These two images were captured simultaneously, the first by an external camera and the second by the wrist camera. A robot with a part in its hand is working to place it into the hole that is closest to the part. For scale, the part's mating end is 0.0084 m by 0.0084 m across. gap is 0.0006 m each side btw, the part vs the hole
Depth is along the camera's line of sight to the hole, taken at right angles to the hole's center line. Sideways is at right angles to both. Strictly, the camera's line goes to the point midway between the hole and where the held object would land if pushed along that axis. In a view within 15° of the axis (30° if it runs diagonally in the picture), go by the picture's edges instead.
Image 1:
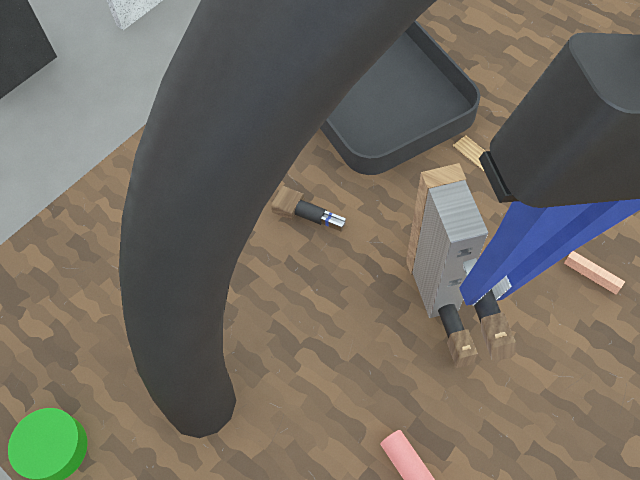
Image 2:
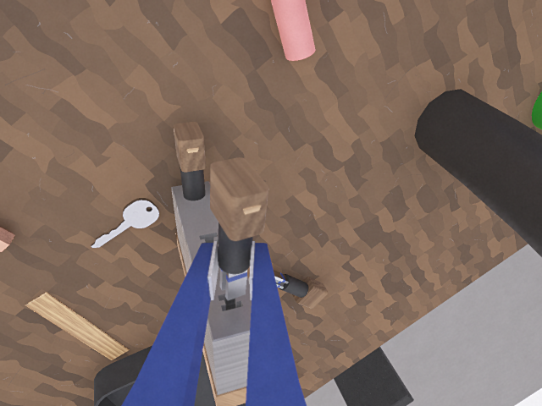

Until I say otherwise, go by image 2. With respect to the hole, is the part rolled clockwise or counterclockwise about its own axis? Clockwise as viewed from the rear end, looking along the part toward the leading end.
counterclockwise
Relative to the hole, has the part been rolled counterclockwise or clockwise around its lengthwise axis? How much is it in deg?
counterclockwise, 10°
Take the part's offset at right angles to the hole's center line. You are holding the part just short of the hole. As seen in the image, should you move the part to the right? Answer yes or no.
No
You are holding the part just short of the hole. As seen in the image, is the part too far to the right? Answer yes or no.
Yes
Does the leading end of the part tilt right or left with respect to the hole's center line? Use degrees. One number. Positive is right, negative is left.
-4
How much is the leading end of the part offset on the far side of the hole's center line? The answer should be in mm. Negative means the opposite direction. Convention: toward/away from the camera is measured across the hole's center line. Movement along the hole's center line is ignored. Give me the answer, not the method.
-2.4
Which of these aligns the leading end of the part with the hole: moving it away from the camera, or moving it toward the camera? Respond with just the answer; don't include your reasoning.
away
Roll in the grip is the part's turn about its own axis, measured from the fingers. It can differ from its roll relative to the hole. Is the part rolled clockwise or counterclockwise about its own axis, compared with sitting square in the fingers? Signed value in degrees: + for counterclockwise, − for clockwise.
28
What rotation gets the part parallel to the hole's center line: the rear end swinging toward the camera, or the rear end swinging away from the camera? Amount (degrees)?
away, 3°
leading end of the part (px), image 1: (469, 263)
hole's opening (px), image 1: (464, 252)
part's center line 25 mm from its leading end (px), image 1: (483, 297)
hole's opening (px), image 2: (230, 300)
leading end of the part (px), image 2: (232, 291)
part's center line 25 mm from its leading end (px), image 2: (234, 250)
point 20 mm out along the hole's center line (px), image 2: (228, 269)
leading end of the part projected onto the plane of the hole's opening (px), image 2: (233, 304)
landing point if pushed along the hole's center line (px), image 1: (464, 250)
